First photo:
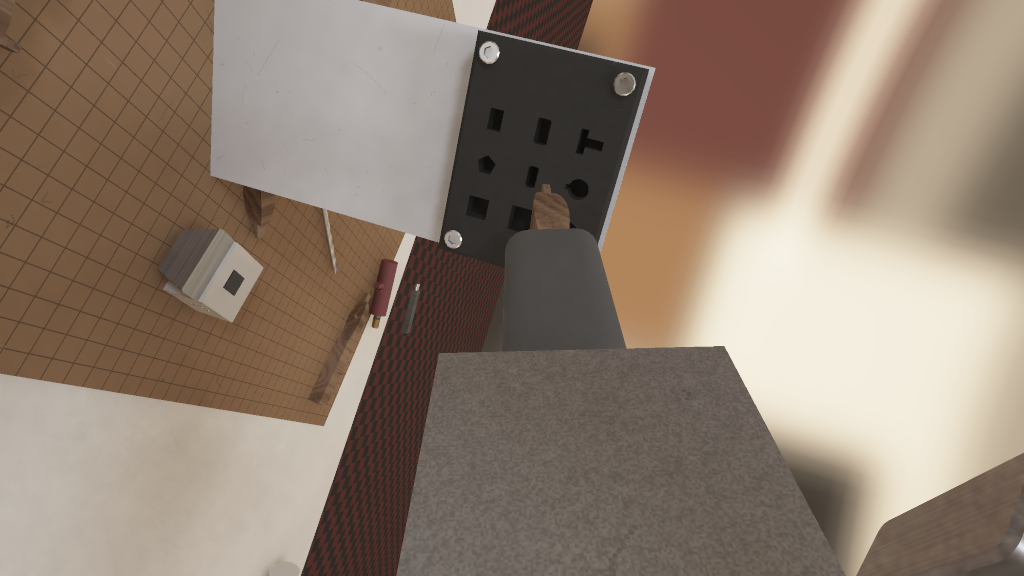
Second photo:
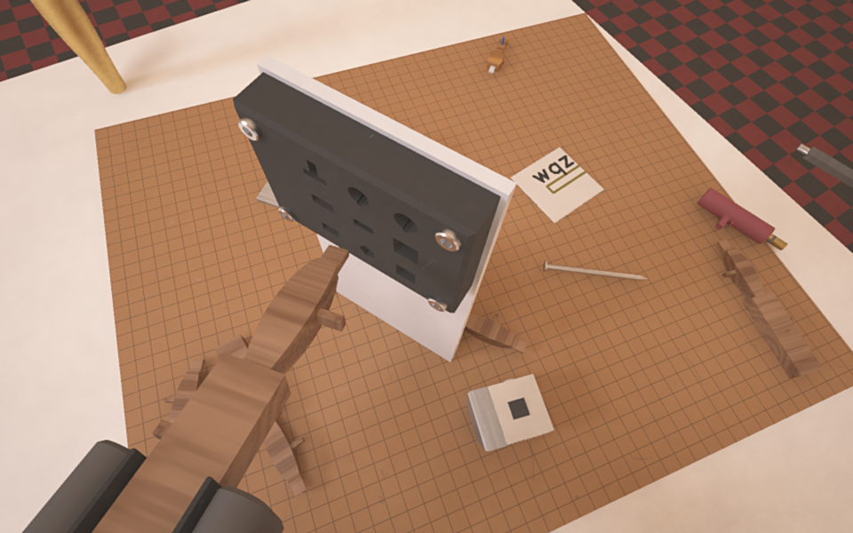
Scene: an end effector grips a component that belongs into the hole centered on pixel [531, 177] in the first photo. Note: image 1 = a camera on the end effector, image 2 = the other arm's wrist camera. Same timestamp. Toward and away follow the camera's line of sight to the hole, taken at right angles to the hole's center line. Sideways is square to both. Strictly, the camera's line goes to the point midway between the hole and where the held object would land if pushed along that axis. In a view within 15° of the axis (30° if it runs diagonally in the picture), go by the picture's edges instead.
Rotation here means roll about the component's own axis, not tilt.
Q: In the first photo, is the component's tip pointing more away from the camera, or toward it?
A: Away
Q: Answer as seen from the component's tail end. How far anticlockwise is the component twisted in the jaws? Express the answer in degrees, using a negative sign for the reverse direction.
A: -8.4
